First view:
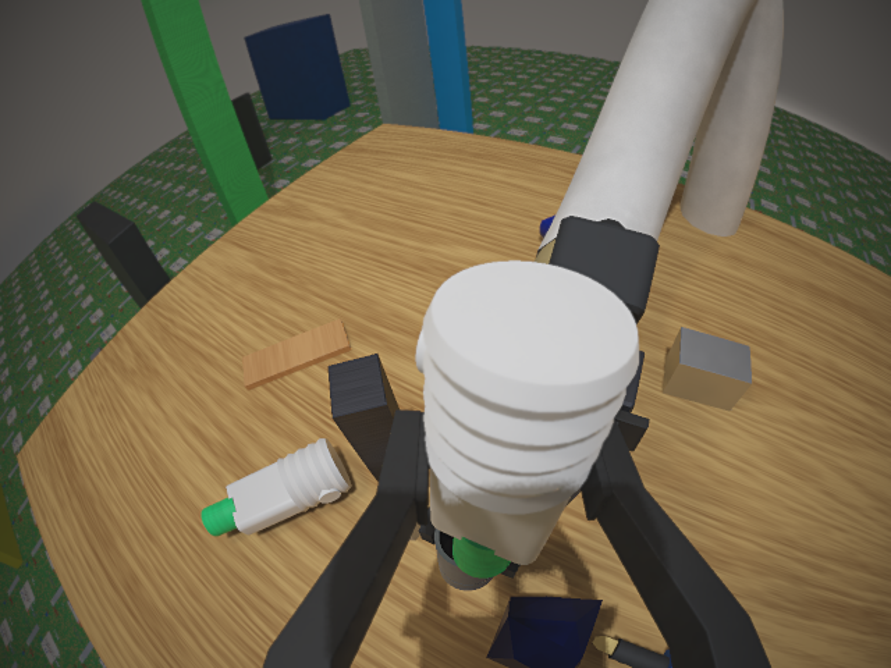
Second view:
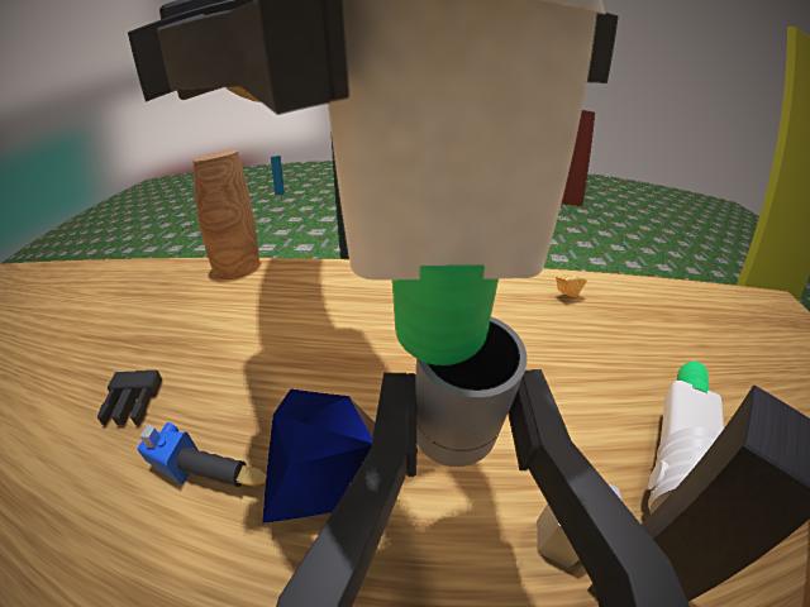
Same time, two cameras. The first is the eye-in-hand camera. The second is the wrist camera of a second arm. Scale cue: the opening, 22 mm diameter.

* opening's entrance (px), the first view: (469, 535)
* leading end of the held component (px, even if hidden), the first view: (482, 551)
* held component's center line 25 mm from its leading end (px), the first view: (490, 521)
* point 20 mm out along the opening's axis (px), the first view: (470, 514)
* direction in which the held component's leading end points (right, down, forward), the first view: [-0.02, 0.79, 0.61]
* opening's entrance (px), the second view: (472, 350)
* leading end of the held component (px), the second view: (441, 328)
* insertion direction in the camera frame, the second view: [0.00, 0.74, 0.67]
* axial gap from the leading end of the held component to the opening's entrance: 2 mm
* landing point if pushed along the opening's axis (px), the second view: (440, 336)
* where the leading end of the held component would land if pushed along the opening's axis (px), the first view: (482, 553)

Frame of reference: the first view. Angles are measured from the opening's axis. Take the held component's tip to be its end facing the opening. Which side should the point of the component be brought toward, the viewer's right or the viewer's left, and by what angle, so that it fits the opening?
The viewer's right, 3°

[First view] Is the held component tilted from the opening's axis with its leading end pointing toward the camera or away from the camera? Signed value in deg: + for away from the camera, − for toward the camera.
-4

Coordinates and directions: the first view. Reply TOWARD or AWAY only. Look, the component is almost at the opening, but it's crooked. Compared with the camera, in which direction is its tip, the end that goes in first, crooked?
TOWARD

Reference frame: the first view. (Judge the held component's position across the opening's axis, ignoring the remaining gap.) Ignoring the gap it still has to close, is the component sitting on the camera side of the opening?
Yes

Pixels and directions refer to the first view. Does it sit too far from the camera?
No.

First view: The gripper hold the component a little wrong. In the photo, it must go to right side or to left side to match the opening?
Left side

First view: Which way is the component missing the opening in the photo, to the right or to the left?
It's missing it to the right.

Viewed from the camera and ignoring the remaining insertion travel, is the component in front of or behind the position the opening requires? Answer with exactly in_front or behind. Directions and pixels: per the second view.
behind

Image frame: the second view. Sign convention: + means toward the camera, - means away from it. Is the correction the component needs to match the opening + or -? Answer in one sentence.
The correction is +.
